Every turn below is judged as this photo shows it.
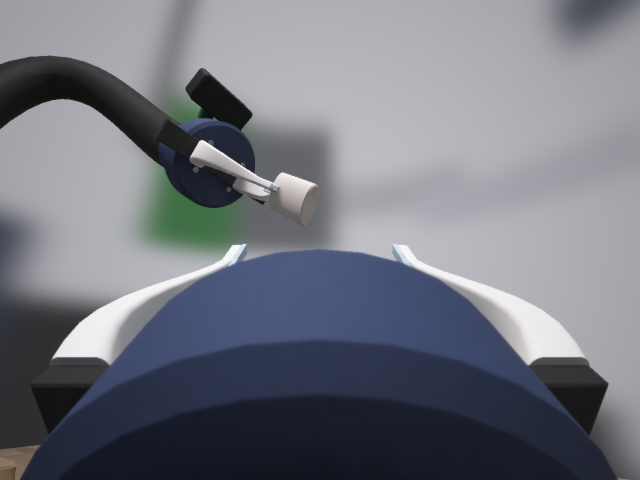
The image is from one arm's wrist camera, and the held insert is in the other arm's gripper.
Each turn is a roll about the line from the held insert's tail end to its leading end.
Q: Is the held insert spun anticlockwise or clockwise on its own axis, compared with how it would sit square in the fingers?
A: anticlockwise
